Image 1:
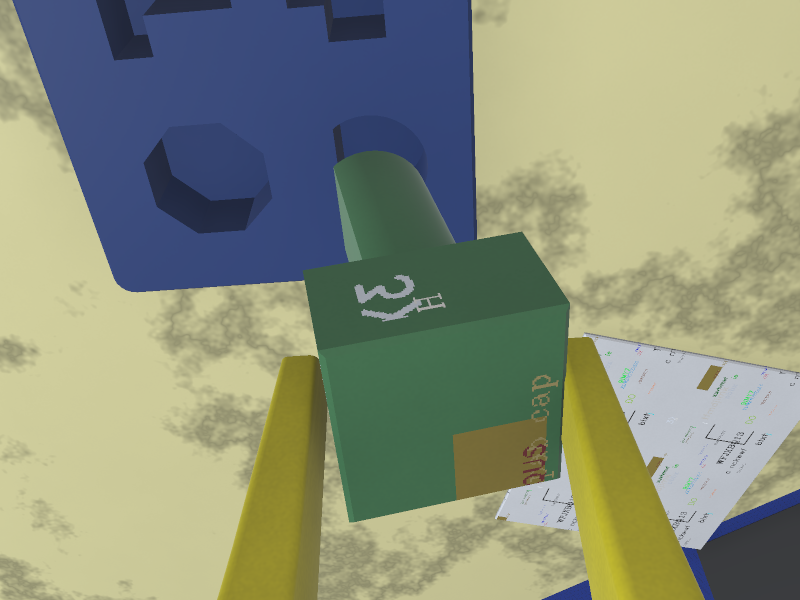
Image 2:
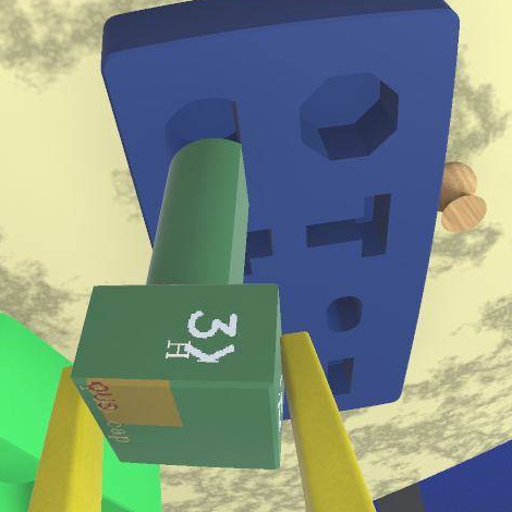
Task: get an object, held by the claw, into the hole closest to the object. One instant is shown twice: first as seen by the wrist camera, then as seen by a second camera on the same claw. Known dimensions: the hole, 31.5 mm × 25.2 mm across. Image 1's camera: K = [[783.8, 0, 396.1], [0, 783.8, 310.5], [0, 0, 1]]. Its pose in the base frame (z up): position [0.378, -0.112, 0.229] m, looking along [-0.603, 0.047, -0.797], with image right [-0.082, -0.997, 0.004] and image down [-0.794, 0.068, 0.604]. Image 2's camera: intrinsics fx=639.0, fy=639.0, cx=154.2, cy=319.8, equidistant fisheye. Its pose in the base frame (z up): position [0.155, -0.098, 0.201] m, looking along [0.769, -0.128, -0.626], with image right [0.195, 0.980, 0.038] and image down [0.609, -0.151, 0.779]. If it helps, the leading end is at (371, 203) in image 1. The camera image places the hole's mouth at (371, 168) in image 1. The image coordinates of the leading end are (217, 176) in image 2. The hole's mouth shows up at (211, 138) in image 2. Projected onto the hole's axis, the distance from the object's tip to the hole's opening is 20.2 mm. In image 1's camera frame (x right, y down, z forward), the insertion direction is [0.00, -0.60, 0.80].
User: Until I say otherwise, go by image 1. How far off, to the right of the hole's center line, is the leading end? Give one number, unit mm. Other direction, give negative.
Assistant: 0.3

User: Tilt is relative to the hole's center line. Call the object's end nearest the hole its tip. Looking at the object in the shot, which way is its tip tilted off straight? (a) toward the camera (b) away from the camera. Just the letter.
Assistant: b

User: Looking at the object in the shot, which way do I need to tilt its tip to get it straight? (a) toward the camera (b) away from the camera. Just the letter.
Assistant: a
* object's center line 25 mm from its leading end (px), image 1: (389, 252)
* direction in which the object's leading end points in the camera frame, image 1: [-0.19, -0.56, 0.80]
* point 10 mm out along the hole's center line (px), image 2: (214, 156)
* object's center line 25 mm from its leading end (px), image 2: (210, 235)
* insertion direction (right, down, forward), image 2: [-0.04, -0.78, 0.63]
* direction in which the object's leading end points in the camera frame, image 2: [0.15, -0.81, 0.57]
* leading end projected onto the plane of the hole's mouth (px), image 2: (210, 138)
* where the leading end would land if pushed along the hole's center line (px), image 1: (372, 168)

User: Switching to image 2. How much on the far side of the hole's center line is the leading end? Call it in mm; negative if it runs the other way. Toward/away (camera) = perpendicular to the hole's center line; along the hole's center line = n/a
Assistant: 0.0
